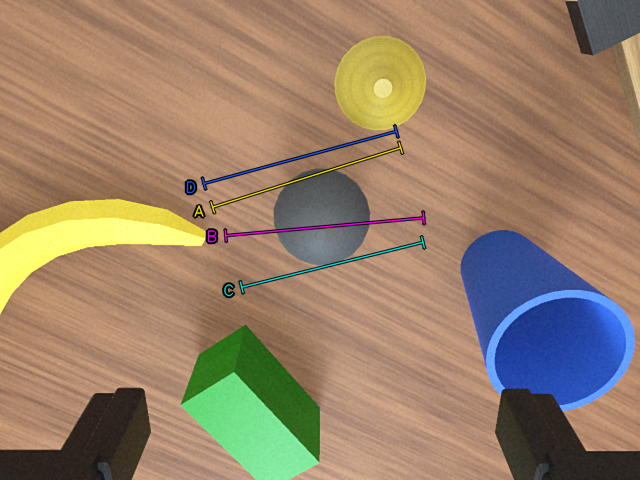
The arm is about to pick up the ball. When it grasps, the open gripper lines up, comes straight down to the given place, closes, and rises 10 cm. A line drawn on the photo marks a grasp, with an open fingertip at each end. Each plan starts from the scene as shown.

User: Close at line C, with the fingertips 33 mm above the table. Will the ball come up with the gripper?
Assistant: No.

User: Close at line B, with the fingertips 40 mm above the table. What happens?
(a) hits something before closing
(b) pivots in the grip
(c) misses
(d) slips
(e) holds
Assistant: d
